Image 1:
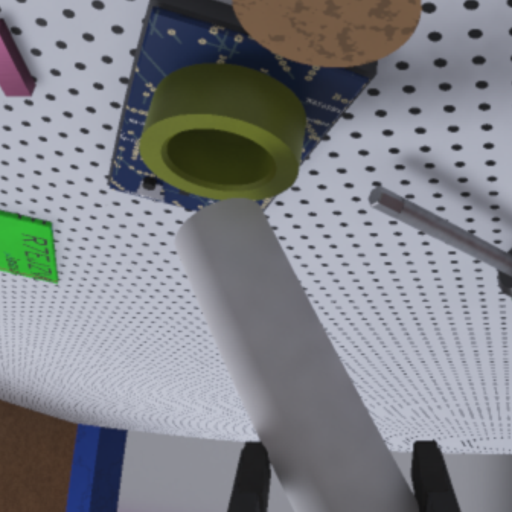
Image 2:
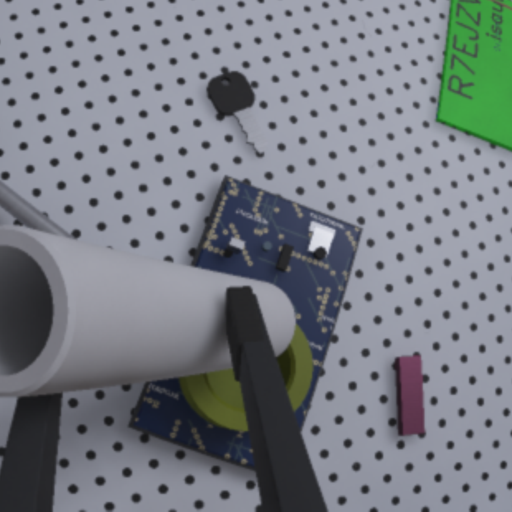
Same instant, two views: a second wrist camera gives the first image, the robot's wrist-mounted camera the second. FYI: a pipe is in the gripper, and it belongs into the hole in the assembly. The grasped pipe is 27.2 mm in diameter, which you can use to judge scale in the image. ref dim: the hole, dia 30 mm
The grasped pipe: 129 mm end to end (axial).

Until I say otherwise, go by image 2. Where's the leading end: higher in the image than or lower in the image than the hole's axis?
Higher

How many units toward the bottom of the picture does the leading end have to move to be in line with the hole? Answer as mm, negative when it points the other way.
13.7

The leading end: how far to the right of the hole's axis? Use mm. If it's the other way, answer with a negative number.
-1.4

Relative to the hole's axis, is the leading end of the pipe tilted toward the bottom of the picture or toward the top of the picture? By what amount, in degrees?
6° up

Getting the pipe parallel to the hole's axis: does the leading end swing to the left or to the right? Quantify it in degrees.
31° left

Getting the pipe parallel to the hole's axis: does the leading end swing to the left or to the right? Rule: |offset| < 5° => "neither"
Left
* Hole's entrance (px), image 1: (218, 162)
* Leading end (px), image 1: (219, 229)
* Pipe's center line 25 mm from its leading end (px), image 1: (253, 302)
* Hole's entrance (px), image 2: (250, 366)
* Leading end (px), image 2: (254, 322)
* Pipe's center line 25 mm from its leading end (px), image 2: (229, 321)
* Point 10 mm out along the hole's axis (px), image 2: (257, 364)
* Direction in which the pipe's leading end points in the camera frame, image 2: [0.41, 0.29, 0.86]
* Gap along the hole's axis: 14.1 mm
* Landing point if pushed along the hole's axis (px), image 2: (245, 327)
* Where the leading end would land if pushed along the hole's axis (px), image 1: (227, 187)

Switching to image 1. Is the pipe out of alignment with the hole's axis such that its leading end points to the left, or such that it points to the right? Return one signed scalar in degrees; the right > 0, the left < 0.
-29
